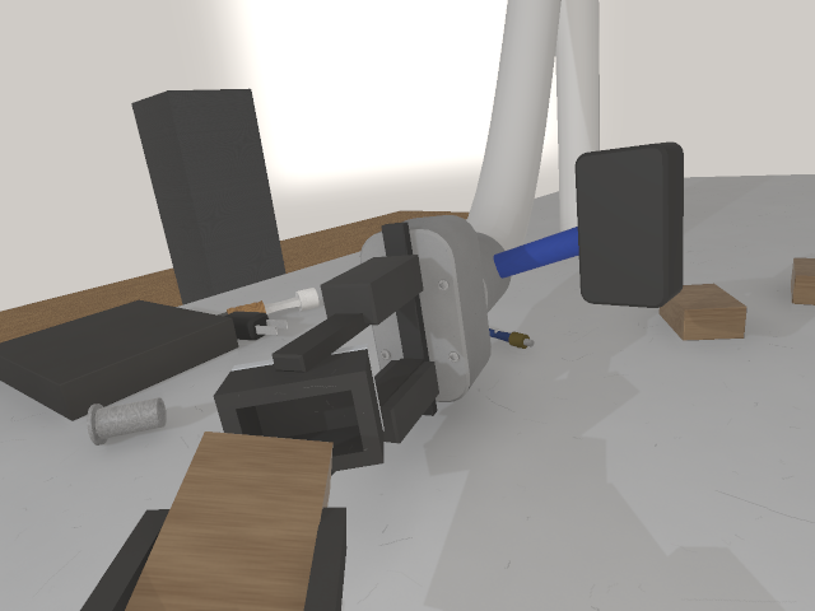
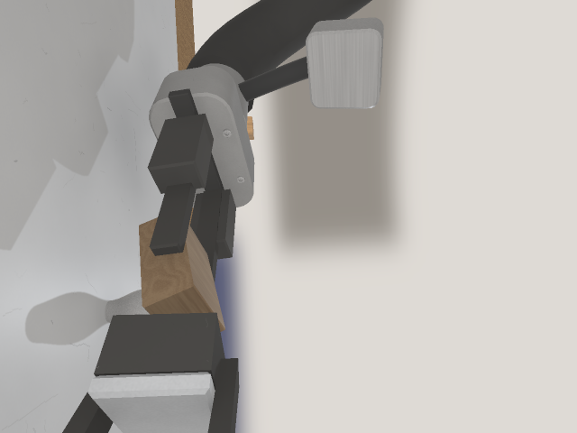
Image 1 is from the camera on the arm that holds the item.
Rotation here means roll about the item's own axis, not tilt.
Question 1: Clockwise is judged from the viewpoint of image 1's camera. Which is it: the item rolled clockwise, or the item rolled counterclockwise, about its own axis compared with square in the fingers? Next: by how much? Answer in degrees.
clockwise, 5°

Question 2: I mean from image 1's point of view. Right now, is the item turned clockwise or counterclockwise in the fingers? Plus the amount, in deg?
clockwise, 5°

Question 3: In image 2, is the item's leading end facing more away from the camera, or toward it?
toward
